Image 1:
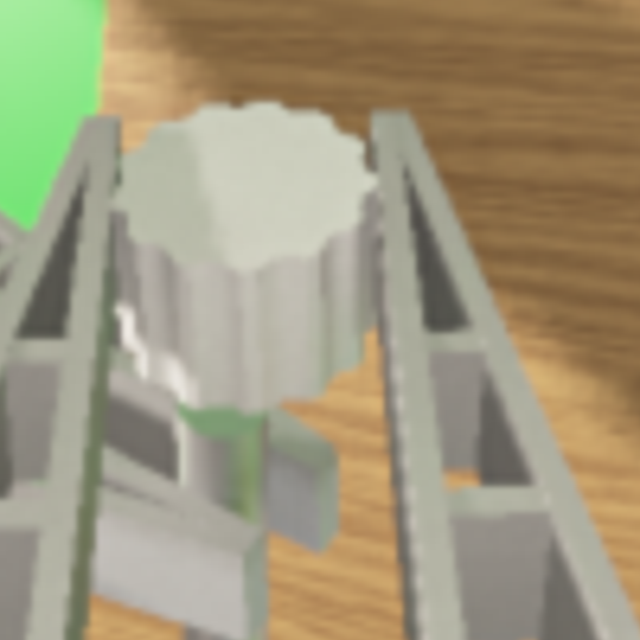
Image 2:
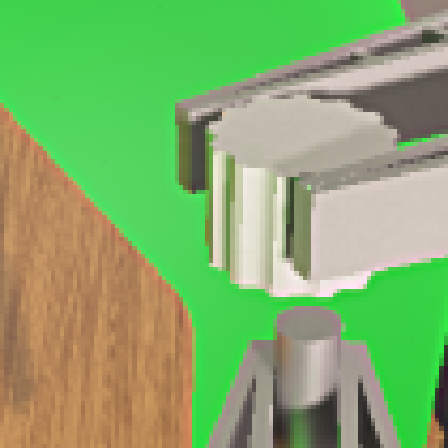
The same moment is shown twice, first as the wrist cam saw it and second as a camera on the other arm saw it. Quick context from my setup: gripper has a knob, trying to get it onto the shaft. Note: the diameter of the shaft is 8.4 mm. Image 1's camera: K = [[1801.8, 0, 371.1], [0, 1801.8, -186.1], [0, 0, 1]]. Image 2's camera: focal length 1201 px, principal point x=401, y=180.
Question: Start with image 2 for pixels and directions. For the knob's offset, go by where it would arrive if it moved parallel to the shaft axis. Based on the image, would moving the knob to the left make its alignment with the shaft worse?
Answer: Yes
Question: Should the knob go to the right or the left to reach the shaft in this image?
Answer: The right
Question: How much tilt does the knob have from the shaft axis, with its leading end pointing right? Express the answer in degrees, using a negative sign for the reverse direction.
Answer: -1
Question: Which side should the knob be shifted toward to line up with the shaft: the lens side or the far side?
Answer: the lens side
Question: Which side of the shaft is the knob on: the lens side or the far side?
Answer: the far side
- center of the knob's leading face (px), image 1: x=250, y=318
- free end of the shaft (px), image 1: x=223, y=403
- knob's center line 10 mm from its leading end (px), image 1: x=245, y=229
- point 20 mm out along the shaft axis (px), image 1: x=222, y=227
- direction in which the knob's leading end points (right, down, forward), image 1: [0.01, 0.89, 0.46]
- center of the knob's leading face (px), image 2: x=297, y=247
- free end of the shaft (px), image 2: x=308, y=323
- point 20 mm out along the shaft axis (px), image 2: x=313, y=176
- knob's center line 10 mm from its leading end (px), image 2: x=301, y=174
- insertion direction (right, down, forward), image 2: [-0.06, 0.90, 0.43]
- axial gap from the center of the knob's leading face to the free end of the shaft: 10 mm
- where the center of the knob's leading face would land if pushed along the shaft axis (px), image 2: x=295, y=315
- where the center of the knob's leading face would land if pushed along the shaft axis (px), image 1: x=250, y=399
